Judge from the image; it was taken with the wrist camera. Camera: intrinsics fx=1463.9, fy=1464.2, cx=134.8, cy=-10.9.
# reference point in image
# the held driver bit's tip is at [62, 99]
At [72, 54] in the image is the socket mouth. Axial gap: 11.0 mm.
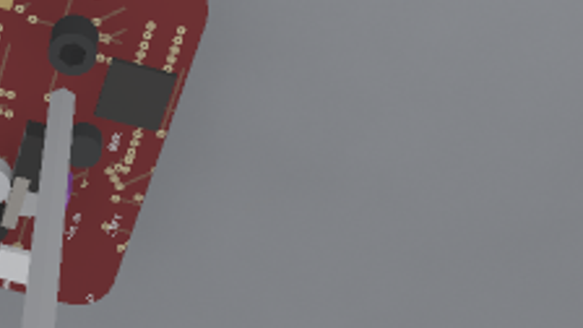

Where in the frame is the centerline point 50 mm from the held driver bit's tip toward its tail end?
[41, 298]
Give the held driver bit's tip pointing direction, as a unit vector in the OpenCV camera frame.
[0.00, -0.37, 0.93]
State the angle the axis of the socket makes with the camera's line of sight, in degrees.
30°
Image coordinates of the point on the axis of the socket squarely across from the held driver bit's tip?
[67, 93]
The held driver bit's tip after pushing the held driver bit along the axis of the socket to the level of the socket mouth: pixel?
[67, 60]
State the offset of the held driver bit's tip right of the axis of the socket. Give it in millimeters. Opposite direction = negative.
-1
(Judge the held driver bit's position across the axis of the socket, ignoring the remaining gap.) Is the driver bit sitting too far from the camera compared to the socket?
Yes
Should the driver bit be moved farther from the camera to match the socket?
No
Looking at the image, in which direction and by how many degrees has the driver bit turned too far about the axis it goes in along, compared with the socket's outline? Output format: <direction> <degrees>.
counterclockwise 10
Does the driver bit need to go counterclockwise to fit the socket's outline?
No
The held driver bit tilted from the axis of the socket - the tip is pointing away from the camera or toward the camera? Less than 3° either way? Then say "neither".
away
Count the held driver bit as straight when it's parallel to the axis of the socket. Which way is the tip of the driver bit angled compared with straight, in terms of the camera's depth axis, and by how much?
Away from the camera, 6°
